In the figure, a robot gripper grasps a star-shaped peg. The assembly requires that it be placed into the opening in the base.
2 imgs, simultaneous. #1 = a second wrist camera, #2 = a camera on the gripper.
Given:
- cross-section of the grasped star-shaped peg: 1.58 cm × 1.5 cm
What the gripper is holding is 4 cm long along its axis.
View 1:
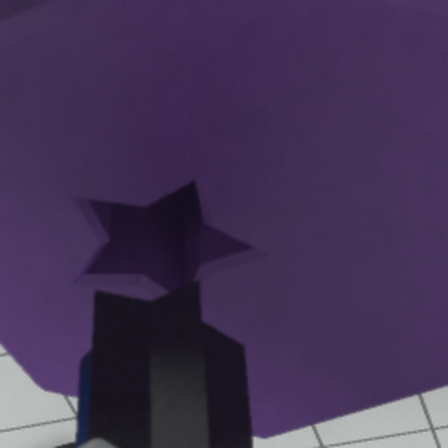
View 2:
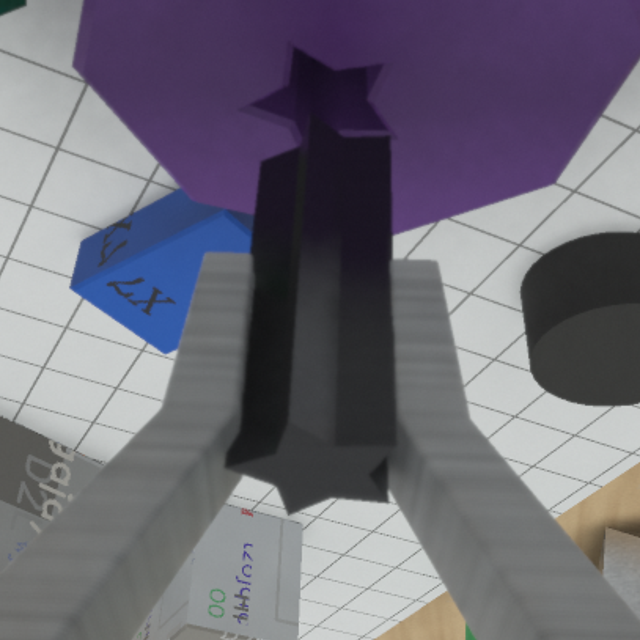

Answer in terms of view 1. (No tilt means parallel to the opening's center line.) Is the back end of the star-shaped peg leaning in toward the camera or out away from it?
toward
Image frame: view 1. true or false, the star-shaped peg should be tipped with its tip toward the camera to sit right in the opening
true
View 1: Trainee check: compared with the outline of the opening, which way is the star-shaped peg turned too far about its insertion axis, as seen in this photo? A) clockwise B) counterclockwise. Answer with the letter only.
A
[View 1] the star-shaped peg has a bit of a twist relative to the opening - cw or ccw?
cw
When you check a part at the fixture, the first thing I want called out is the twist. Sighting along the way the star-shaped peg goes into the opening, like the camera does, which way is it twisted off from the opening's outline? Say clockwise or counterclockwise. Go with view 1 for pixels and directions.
clockwise
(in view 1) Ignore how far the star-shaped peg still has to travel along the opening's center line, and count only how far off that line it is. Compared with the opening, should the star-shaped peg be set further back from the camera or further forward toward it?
Further forward
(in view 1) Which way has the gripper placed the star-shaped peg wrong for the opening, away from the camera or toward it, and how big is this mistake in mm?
Away from the camera, 1.5 mm.
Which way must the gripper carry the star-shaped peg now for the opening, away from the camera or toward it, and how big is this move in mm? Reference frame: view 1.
Toward the camera, 1.5 mm.
